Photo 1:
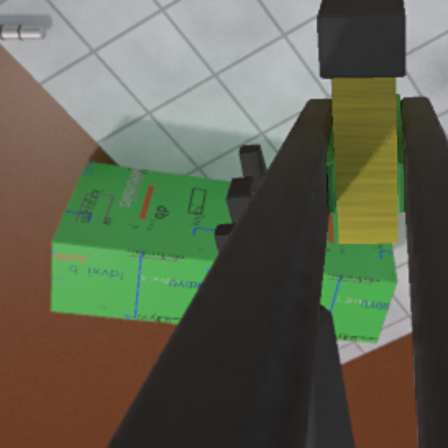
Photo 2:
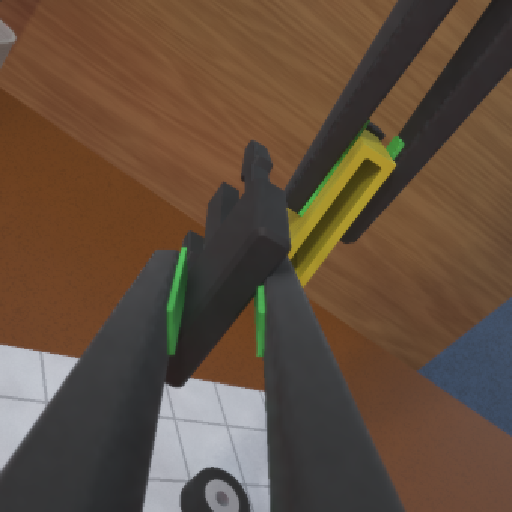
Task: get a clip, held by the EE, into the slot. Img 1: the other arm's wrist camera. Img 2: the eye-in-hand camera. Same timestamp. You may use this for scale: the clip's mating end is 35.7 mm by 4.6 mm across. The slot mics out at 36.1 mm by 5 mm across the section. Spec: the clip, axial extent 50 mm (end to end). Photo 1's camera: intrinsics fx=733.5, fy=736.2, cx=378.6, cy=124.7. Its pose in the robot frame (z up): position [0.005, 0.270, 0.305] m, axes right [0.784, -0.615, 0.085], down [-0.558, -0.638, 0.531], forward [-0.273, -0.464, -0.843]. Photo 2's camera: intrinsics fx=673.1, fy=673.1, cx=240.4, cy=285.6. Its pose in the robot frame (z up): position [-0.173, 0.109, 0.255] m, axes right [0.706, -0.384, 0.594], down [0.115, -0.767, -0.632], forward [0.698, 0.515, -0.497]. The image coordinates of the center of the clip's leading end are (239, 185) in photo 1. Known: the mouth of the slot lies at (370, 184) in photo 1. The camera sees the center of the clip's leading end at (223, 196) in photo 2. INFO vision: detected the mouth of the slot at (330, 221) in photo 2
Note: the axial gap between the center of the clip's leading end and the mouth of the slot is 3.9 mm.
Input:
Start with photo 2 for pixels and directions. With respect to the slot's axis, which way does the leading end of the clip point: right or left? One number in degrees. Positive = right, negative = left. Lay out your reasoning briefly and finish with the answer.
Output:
Leading end at (223, 196)
30 mm back along its center line: (219, 260)
If it were straight, that would be at (215, 242)
The difference has a component of 2.0 px right
At about 4.88 px/mm, that's 2.0 / 4.88 = 0.4 mm
Its rear end leans asin(0.4 / 30) = 1° that way, so its leading end points left
=> -1

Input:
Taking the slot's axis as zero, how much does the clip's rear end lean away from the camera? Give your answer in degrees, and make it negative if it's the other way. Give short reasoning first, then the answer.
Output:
If it were straight, the clip would be seen about 18° from end-on
It's seen about 26° from end-on
Its rear end leans 26 - 18 = 8° farther from the camera, so its leading end points closer to the camera
=> +8

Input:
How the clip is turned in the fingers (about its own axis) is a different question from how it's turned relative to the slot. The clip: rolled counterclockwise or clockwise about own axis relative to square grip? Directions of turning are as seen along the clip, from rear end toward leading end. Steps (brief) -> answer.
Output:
Across its leading end, its midline runs from (215, 191) to (231, 200)
Square in the fingers, that would run from (214, 196) to (233, 196)
So it's rolled about 32° clockwise
=> clockwise

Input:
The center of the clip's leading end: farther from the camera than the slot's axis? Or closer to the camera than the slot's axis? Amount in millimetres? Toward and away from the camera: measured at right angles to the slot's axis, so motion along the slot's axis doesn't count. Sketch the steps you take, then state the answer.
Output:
Photo 2: leading end at (223, 196), slot at (330, 221)
Photo 1: leading end at (239, 185), slot at (370, 184)
Let g be the gap along the axis, d the offset away from photo 2's camera, and s the offset to the right in photo 2
s ≈ -26.0 mm
In photo 2 it looks -12.5 mm out along the axis: 0.36 g + 0.91 d + 0.2 s = -12.5
In photo 1 it looks -0.7 mm out along the axis: 0.88 g - 0.37 d + 0.29 s = -0.7
Solving: g = 3.8 mm, d = -9.5 mm
=> 9.5 mm closer
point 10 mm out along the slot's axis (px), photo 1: (371, 230)
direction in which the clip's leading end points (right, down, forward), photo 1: [-0.12, -0.87, -0.49]
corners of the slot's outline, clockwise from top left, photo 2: (366, 156), (382, 168), (297, 280), (281, 270)
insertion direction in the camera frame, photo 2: [0.03, -0.43, 0.90]
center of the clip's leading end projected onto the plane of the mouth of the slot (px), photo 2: (224, 191)
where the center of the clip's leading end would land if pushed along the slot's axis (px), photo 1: (237, 168)

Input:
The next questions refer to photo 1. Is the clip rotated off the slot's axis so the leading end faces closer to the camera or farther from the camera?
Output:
closer
